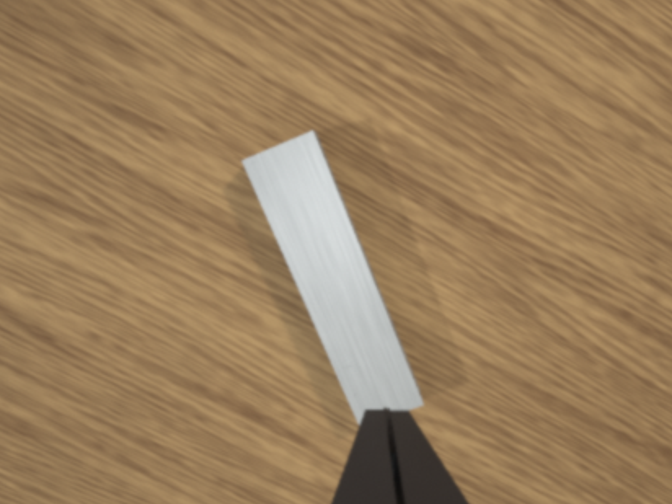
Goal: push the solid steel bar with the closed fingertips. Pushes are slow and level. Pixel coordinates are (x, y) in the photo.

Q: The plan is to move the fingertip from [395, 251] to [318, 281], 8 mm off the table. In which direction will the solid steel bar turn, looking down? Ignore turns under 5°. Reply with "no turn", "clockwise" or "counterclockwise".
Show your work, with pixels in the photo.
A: In the photo, it goes mostly left.
The center of mass is at [338, 285].
The push's line passes above the center of mass.
Pushing left, above the center of mass, turns it counterclockwise.
Answer: counterclockwise
